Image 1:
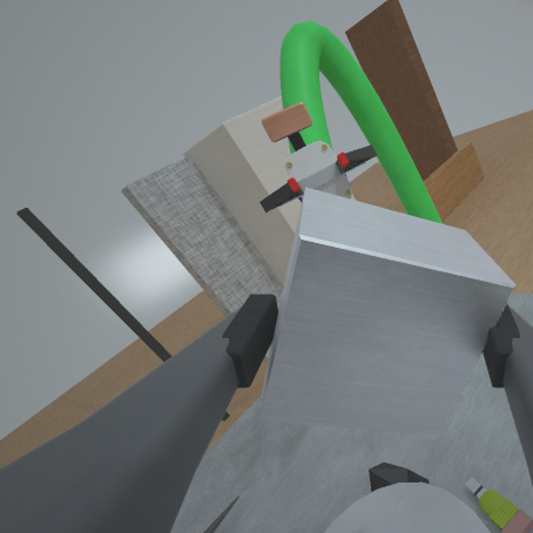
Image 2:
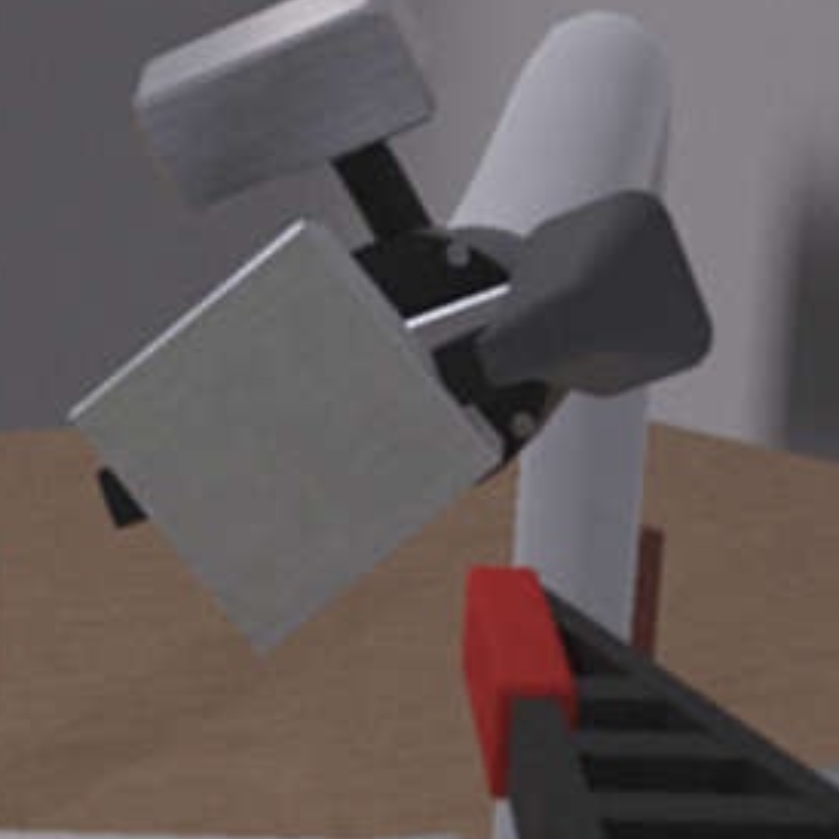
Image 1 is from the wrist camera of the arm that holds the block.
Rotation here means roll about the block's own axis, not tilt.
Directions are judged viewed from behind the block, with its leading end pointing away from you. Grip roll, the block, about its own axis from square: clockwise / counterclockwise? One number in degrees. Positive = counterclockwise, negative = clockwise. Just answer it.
-19
